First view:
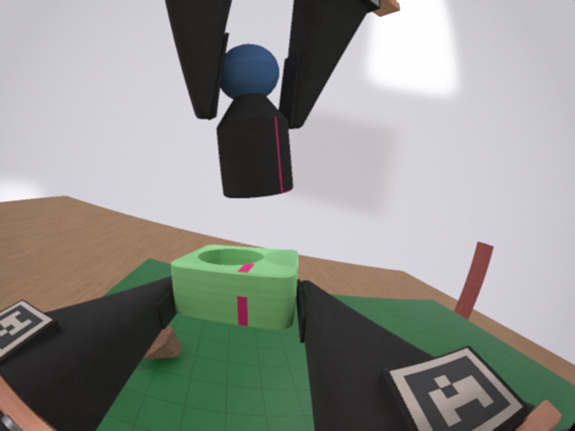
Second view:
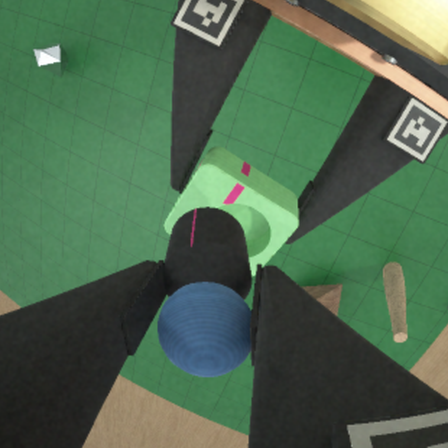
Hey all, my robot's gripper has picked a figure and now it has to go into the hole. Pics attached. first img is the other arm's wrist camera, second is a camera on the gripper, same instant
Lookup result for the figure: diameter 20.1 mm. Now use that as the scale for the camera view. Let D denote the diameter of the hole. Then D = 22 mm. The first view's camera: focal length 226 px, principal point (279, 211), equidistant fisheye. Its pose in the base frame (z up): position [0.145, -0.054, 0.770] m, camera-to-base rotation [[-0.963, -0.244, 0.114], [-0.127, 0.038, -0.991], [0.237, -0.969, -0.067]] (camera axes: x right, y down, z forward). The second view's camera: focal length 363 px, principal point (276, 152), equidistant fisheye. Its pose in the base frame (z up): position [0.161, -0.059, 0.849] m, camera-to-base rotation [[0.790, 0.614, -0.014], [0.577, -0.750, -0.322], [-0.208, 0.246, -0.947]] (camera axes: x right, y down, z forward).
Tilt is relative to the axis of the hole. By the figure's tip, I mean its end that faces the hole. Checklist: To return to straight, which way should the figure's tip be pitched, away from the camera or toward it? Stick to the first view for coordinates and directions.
The tip should be pitched 9.7° toward the camera.
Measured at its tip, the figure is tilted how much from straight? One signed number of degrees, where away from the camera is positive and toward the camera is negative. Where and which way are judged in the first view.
+9.7°
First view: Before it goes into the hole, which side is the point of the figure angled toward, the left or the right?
It's angled toward the right.
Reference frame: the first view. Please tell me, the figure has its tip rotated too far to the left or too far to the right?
Too far to the right.
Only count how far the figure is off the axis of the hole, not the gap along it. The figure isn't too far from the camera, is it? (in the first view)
No, it isn't.
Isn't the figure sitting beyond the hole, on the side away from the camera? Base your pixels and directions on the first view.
No
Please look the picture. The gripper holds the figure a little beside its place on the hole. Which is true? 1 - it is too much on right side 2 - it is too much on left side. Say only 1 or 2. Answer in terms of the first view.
1
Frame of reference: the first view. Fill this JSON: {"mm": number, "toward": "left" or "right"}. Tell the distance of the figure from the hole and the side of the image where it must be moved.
{"mm": 8.3, "toward": "left"}
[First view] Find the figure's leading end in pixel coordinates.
(258, 191)
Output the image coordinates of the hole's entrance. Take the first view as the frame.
(230, 255)
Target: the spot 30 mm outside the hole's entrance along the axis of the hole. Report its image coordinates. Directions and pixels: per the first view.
(232, 164)
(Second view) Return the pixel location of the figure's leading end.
(207, 240)
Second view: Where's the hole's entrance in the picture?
(237, 232)
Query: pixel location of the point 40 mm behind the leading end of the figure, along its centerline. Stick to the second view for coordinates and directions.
(206, 347)
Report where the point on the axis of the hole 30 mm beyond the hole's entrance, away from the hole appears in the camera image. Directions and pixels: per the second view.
(224, 295)
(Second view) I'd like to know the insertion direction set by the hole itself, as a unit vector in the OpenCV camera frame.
[0.03, -0.36, 0.93]
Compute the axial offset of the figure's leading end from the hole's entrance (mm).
21.0 mm
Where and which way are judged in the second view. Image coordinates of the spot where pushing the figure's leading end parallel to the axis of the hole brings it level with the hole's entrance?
(220, 202)
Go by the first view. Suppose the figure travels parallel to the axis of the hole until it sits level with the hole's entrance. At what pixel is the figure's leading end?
(257, 263)
